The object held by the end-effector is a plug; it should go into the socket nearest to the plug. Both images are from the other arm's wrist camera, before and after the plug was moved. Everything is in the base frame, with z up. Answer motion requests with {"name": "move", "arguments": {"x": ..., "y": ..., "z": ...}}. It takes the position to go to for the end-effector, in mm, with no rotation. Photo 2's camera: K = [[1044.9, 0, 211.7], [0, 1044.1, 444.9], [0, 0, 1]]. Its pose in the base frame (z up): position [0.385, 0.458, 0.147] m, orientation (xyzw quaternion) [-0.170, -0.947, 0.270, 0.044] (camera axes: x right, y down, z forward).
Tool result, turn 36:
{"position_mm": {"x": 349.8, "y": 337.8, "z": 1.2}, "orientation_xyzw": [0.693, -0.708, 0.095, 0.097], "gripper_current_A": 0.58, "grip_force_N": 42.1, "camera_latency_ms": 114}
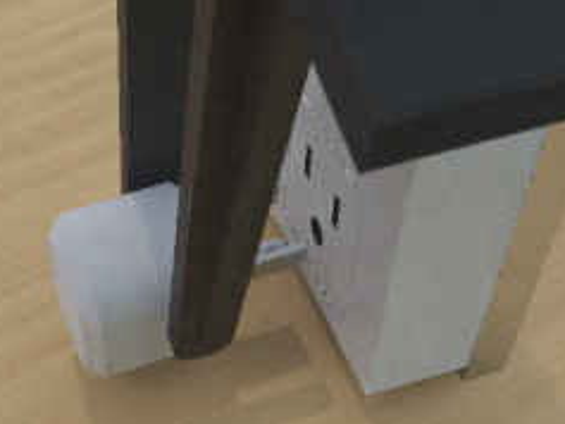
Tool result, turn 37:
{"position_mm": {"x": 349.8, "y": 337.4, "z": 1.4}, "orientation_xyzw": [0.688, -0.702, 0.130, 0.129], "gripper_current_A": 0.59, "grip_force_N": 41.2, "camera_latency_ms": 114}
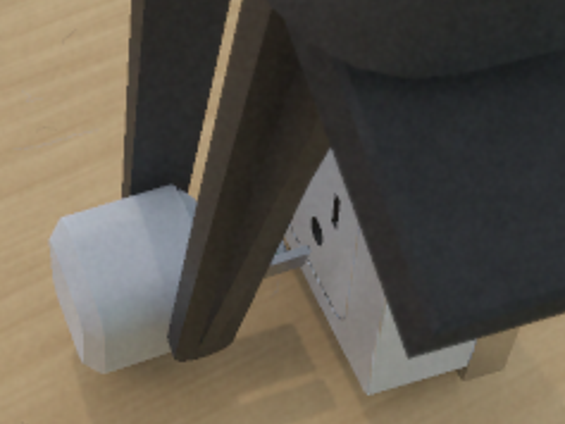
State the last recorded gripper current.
0.59 A
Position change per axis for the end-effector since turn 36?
{"x": 0.0, "y": -0.4, "z": 0.2}
